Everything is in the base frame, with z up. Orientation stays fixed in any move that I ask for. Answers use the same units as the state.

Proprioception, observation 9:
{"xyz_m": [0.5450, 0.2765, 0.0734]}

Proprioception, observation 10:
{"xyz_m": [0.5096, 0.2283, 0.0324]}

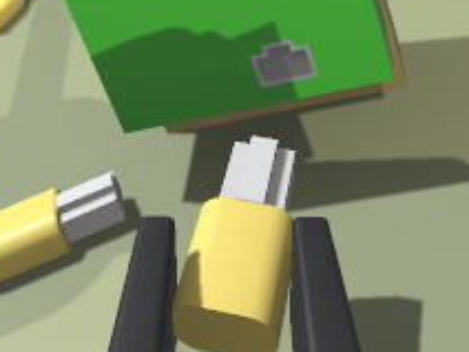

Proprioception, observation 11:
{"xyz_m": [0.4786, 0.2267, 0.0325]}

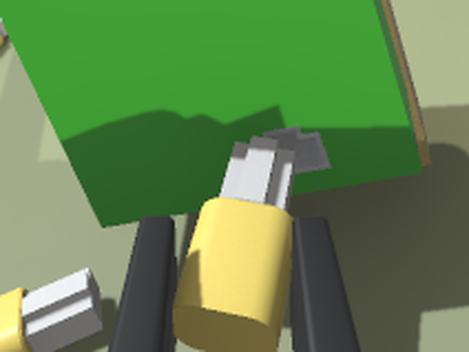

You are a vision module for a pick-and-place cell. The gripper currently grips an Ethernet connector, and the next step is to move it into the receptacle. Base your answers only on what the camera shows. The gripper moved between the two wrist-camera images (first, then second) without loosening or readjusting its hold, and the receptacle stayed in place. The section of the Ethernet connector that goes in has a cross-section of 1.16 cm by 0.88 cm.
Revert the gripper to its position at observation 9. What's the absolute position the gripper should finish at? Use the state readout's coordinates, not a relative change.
[0.5450, 0.2765, 0.0734]
